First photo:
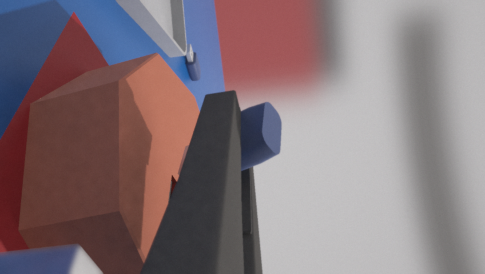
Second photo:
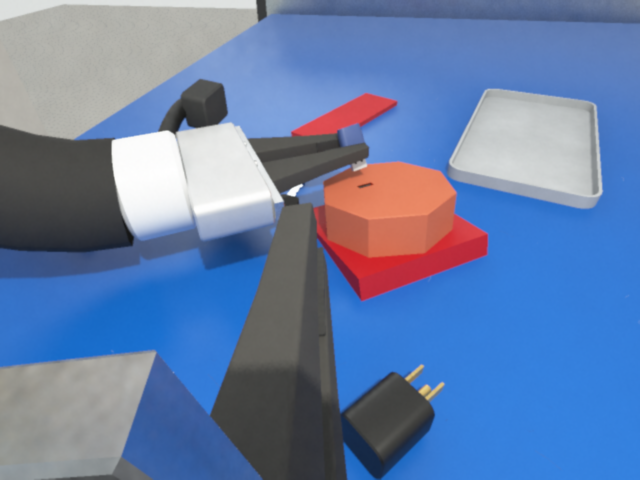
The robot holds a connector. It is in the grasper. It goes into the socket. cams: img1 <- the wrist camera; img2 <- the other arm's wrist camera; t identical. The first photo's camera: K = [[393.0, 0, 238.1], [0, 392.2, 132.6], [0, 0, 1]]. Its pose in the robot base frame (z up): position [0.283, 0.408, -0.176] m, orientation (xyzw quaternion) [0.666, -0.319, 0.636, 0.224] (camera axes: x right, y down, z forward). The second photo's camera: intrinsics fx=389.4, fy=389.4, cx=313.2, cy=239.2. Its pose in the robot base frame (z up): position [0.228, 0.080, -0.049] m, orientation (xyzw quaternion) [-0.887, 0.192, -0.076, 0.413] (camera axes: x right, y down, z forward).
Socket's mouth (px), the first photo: (172, 192)
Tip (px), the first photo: (185, 163)
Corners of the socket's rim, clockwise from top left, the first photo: (171, 174), (177, 182), (173, 211), (167, 203)
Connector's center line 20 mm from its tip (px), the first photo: (234, 143)
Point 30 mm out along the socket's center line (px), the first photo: (256, 176)
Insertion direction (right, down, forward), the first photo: [-0.96, 0.21, 0.20]
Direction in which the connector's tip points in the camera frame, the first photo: [-0.80, 0.35, 0.48]
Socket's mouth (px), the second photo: (365, 185)
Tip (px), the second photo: (359, 168)
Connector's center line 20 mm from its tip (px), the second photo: (352, 143)
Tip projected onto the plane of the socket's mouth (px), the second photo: (359, 179)
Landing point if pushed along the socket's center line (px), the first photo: (159, 169)
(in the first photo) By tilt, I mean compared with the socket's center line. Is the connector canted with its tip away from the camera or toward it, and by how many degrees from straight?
Tip away from the camera, 19°
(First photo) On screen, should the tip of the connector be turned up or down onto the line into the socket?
up
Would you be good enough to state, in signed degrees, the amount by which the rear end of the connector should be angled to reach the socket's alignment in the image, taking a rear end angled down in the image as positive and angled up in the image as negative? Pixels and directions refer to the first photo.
+8°
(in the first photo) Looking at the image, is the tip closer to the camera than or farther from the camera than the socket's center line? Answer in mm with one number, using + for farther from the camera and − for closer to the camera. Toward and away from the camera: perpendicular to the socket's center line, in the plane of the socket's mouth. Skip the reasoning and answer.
-7.7
